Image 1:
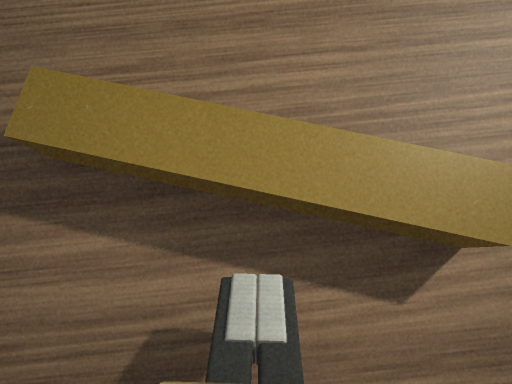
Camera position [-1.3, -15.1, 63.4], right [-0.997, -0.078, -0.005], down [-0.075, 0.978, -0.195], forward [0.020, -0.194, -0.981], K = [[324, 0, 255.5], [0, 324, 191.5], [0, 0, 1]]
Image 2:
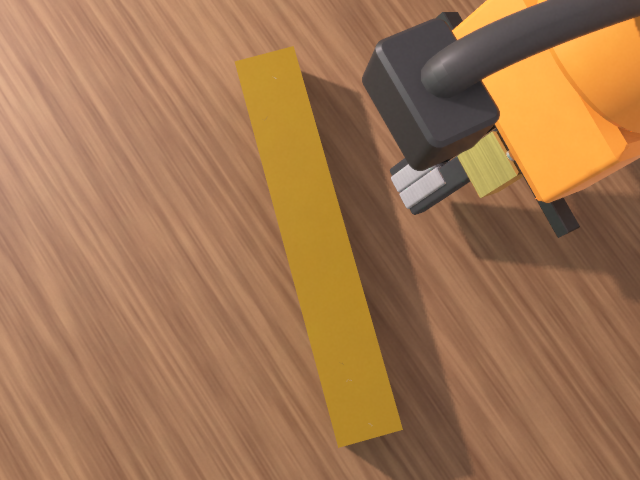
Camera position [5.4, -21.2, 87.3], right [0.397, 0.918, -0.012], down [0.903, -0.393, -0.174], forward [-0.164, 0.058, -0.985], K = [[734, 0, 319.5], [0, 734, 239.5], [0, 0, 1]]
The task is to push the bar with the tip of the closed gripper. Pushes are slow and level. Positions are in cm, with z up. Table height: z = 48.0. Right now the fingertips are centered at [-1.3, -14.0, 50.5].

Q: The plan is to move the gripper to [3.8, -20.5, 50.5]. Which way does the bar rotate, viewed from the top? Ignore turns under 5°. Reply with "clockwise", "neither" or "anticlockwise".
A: clockwise

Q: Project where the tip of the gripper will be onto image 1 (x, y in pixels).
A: [147, 119]

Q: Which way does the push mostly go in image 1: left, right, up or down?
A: up

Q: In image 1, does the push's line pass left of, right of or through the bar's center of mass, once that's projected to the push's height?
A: Left of it

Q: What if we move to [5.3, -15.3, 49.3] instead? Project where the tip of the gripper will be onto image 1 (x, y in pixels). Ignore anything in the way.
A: [107, 239]

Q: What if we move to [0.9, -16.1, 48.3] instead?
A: [213, 231]

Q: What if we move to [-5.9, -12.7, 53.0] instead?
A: [405, 351]

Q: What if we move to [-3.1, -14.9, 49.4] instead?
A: [300, 264]
